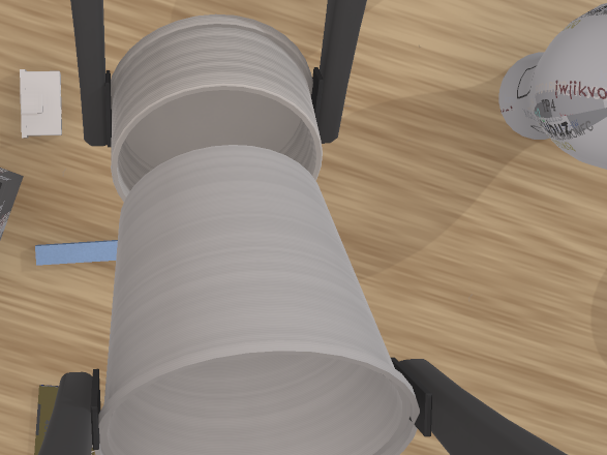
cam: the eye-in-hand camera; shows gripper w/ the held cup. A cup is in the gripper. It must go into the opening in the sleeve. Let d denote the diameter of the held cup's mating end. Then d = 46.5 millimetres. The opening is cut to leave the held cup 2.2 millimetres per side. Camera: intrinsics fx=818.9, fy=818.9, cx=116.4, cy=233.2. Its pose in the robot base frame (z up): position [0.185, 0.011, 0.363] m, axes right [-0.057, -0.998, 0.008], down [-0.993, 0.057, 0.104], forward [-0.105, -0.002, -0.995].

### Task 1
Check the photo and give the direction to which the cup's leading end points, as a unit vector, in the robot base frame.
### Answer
[0.67, -0.02, -0.74]
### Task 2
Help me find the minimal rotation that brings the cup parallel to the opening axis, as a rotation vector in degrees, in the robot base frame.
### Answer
[-2, 0, -1]
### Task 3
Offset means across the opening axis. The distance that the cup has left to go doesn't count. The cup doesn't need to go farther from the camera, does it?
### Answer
Yes, it does.
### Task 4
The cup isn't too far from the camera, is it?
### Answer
No, it isn't.
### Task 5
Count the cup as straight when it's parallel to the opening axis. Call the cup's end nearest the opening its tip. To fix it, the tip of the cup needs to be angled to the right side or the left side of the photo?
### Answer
It needs to be angled to the right side.
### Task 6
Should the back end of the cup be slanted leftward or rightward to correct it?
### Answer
It should be slanted leftward.
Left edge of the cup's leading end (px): [120, 233]
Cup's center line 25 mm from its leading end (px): [234, 308]
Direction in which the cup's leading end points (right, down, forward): [-0.03, -0.74, 0.67]
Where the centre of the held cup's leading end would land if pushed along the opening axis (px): [212, 145]
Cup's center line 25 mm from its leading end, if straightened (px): [229, 308]
